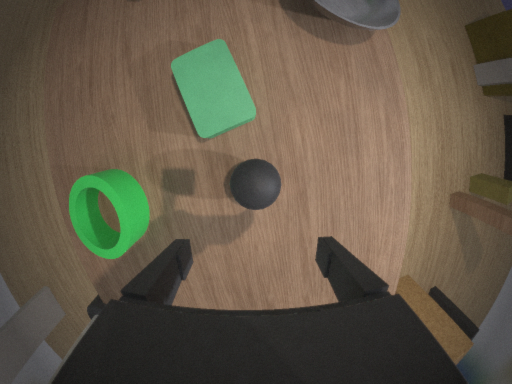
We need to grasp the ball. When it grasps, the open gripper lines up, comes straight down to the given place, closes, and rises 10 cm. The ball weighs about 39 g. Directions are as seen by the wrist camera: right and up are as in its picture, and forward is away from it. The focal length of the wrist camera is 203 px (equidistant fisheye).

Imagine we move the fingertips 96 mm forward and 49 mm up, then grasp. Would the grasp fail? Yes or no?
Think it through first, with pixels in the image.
Open fingertips: (221, 174) and (289, 173)
Their height above the table: 20 mm
Way in: clear.
The fingers overlap it by 29 mm from their tips.
Width at the pads: 49 mm
Once gripped, the pads press on it about 10° from head-on.
Weight: about 39 g
Center of mass: (255, 184), 9 mm horizontally from the middle of where it's gripped
The pads can hold that.
Answer: No
